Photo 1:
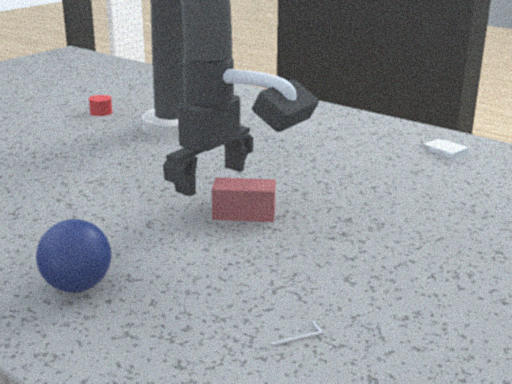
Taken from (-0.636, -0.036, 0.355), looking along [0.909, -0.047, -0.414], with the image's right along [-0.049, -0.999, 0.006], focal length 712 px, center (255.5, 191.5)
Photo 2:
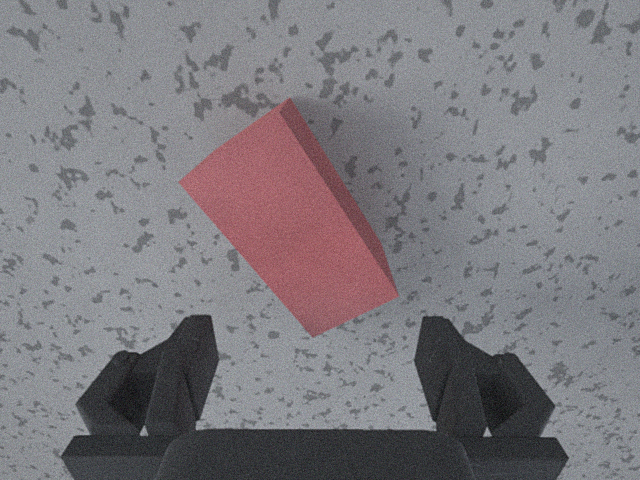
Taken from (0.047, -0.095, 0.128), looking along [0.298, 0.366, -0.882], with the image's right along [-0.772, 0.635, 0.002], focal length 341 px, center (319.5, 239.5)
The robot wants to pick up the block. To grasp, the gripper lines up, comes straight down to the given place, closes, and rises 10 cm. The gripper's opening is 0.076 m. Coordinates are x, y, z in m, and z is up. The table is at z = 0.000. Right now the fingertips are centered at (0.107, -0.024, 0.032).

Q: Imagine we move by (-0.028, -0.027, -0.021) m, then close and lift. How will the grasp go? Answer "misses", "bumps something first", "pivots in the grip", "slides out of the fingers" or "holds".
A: holds

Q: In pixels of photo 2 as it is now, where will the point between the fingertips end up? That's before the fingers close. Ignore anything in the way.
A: (327, 222)

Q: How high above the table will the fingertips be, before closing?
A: 0.011 m

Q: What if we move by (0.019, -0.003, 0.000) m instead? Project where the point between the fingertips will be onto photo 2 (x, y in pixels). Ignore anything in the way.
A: (275, 357)
